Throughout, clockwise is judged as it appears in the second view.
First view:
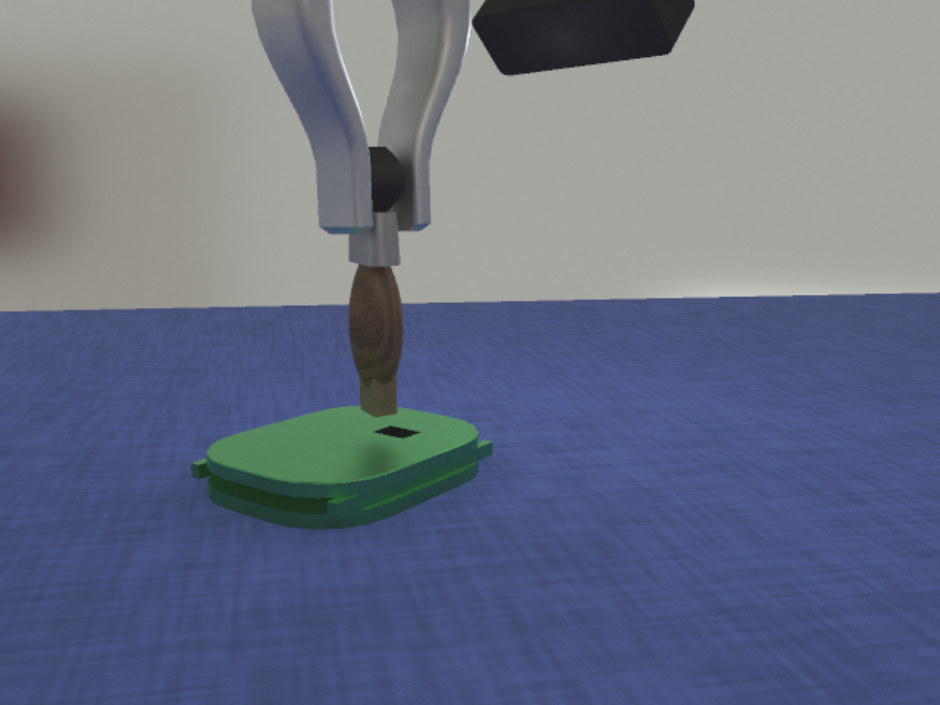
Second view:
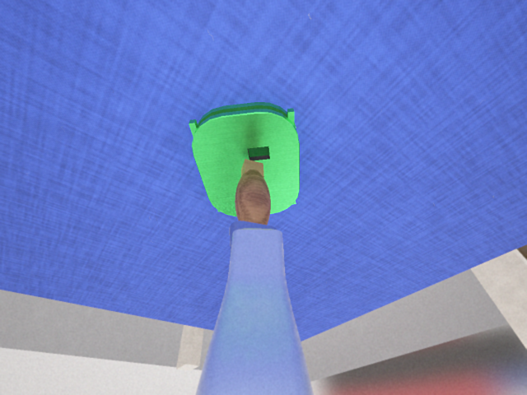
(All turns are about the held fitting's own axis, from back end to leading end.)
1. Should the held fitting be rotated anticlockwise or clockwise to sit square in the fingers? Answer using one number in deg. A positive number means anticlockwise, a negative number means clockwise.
18
